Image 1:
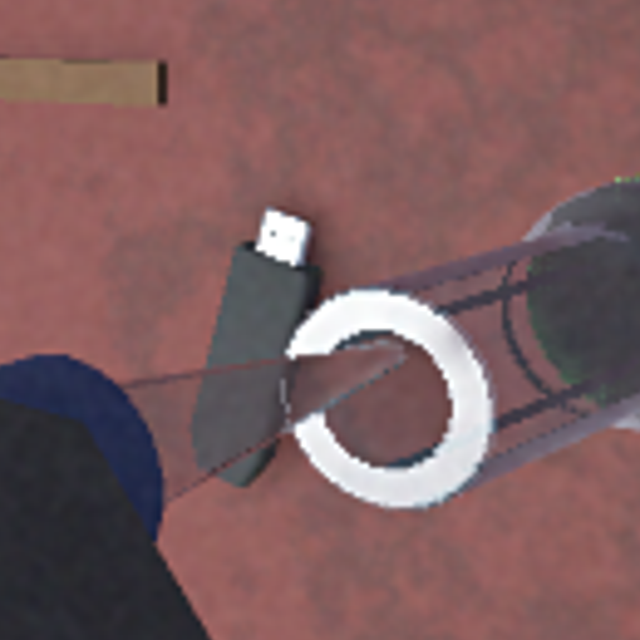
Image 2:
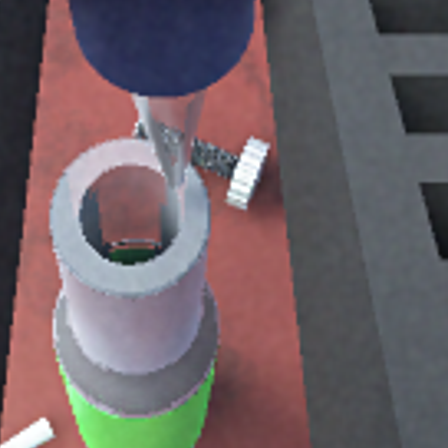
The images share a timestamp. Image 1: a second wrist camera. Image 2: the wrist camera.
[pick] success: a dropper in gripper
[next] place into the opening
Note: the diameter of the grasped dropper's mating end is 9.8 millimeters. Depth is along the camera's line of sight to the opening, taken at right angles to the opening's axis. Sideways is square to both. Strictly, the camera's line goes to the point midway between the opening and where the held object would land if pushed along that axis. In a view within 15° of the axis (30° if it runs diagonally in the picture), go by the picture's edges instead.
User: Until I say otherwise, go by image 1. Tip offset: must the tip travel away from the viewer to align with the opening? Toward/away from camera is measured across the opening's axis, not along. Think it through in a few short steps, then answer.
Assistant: Image 1: tip at [393, 353], opening at [382, 399]
Image 2: tip at [175, 179], opening at [130, 213]
Let g be the gap along the axis, d the offset away from image 1's camera, and s the offset downward in image 1
s ≈ -3.0 mm
In image 1 it looks -2.2 mm out along the axis: 0.51 g + 0.86 d + 0.02 s = -2.2
In image 2 it looks 5.1 mm across the axis (right is positive): -0.99 d - 0.17 s = 5.1
Solving: g = 3.6 mm, d = -4.6 mm
Final answer: Yes

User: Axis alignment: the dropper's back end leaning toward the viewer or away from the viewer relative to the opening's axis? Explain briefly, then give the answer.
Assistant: Tip at [393, 353]
30 mm back along its center line: [157, 437]
If it were straight, that would be at [169, 428]
The difference has a component of 14.1 px away from the viewer
At about 12.26 px/mm, that's 14.1 / 12.26 = 1.2 mm
Its back end leans asin(1.2 / 30) = 2° that way, so its tip points toward the viewer
Final answer: Away
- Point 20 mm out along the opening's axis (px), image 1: [245, 449]
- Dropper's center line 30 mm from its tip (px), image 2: [167, 63]
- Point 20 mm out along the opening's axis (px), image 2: [127, 146]
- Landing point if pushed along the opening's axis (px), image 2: [174, 191]
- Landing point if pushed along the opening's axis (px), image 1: [417, 345]

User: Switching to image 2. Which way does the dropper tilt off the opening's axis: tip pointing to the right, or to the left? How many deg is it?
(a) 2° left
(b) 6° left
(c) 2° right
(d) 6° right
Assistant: c

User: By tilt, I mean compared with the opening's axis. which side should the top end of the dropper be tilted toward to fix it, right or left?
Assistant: right
